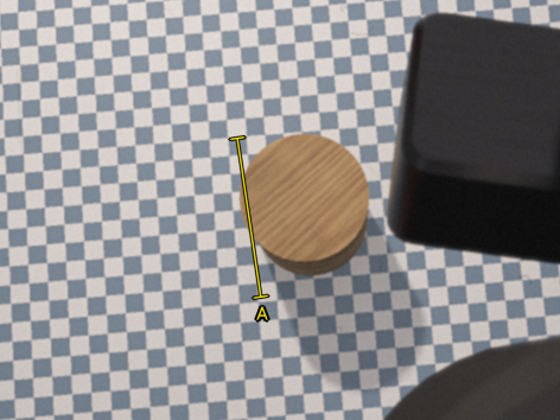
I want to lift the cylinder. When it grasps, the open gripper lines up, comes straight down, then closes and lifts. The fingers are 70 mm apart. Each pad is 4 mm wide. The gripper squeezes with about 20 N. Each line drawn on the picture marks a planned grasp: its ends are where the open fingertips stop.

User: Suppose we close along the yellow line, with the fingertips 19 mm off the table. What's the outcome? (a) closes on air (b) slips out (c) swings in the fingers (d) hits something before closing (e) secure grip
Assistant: b
